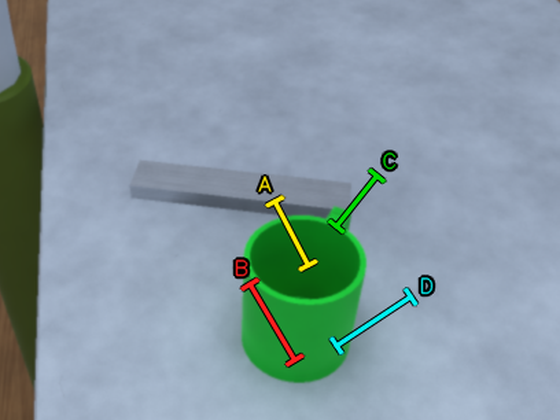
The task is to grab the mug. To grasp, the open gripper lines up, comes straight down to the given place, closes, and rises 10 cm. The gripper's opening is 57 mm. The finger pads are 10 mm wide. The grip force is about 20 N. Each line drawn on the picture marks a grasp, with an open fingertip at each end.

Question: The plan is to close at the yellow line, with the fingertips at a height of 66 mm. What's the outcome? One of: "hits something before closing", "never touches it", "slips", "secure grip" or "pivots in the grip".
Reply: secure grip
